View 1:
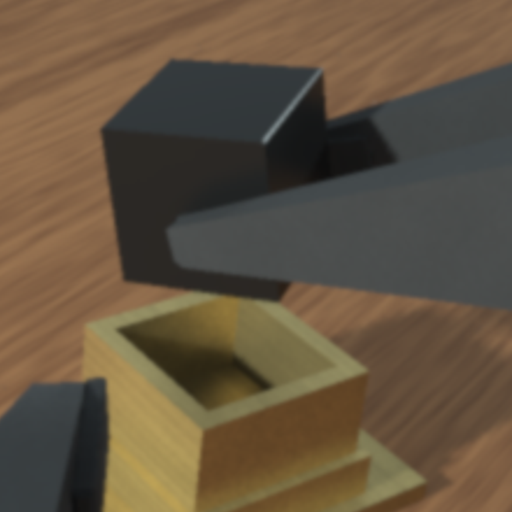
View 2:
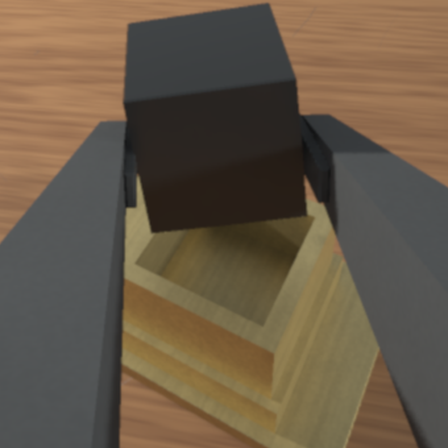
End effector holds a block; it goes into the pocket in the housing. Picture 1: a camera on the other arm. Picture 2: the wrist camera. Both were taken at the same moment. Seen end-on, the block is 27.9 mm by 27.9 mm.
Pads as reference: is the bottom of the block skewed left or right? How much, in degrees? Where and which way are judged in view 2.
right, 7 degrees

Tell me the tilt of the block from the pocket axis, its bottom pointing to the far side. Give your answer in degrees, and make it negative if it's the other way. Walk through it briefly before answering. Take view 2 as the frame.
If it were straight, the block would be seen about 41° from end-on
It's seen about 50° from end-on
Its rear end leans 50 - 41 = 9° to the far side, so its bottom points to the near side
=> -9

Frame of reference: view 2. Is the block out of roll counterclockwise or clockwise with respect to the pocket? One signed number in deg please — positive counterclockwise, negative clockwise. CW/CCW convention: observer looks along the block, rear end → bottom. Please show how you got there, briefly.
Across its bottom, its midline runs from (151, 183) to (293, 166)
Matched to the pocket, that would run from (160, 159) to (289, 193)
So it's rolled about 31° counterclockwise
=> 31

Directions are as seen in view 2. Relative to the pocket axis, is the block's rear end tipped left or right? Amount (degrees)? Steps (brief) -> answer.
Bottom at (221, 175)
20 mm back along its center line: (208, 90)
If it were straight, that would be at (220, 100)
The difference has a component of 11.9 px left
At about 5.57 px/mm, that's 11.9 / 5.57 = 2.1 mm
Its rear end leans asin(2.1 / 20) = 6° that way, so its bottom points right
=> left, 6 degrees

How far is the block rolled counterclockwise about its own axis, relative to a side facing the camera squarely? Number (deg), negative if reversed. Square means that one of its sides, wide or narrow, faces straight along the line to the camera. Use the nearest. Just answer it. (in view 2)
0

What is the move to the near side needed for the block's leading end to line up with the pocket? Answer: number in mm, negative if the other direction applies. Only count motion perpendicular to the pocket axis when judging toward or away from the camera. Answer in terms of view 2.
0.5
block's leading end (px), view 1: (230, 251)
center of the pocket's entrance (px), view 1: (225, 347)
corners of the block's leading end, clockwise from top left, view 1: (188, 204), (333, 220), (279, 304), (123, 282)
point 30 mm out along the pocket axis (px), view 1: (241, 197)
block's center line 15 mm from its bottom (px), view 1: (222, 173)
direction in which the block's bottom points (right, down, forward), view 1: [0.13, 0.88, 0.46]
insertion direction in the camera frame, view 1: [-0.06, 0.89, 0.45]
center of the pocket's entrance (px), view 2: (226, 240)
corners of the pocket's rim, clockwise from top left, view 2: (196, 170), (315, 217), (263, 326), (134, 263)
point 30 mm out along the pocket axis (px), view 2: (225, 141)
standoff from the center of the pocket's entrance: 19.9 mm
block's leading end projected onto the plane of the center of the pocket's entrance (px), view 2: (222, 238)
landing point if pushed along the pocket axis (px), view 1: (220, 348)
